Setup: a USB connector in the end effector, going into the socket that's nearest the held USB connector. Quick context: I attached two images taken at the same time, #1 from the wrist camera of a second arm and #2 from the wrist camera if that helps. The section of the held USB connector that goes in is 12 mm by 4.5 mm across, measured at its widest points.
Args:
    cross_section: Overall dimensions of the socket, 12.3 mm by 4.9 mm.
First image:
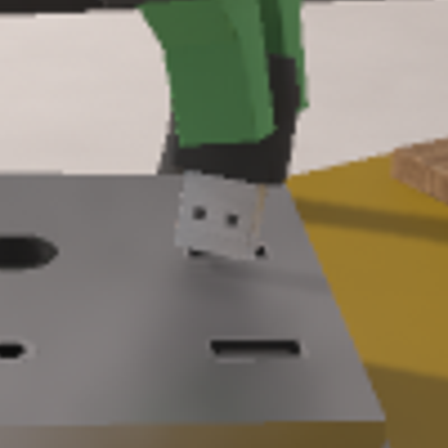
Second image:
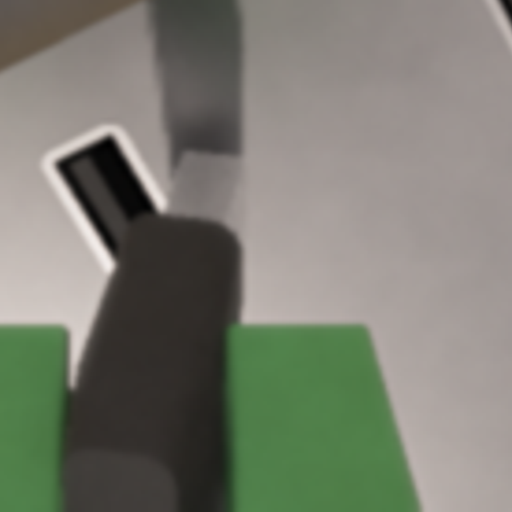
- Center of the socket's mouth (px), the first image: (227, 252)
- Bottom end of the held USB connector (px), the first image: (214, 252)
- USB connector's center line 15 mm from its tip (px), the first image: (230, 155)
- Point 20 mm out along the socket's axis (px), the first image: (234, 132)
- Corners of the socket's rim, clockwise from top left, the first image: (187, 245), (264, 245), (268, 258), (190, 258)
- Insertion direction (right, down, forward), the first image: [-0.05, 0.96, 0.27]
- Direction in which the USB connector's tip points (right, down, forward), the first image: [-0.16, 0.99, 0.02]
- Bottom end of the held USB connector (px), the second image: (214, 229)
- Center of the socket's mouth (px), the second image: (122, 213)
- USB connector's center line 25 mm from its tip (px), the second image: (142, 484)
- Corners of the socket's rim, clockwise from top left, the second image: (50, 161), (112, 130), (192, 264), (132, 294)
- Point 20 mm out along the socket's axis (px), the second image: (144, 409)
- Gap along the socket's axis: 2.4 mm
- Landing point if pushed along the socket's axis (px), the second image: (210, 209)
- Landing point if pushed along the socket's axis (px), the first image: (213, 266)
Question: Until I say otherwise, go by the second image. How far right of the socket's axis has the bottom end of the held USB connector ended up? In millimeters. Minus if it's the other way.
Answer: 6.1
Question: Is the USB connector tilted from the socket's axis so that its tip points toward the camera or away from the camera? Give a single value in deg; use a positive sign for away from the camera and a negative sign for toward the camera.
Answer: 3
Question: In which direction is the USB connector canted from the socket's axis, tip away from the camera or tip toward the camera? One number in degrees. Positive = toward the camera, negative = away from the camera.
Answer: -3
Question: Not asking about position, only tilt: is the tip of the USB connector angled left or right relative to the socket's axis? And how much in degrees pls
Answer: Right, 15°
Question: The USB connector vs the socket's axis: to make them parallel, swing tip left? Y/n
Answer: Yes
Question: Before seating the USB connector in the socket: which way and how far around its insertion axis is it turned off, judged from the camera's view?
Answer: clockwise 28°
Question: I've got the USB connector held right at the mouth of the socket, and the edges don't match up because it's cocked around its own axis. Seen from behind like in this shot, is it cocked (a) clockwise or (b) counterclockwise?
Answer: a
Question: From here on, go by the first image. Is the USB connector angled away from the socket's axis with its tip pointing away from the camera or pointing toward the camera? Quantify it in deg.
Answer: Toward, 15°
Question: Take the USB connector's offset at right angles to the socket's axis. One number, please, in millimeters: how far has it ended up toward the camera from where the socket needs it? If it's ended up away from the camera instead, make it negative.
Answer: +5.8 mm
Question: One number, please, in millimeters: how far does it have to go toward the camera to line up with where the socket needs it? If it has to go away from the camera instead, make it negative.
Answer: -5.8 mm
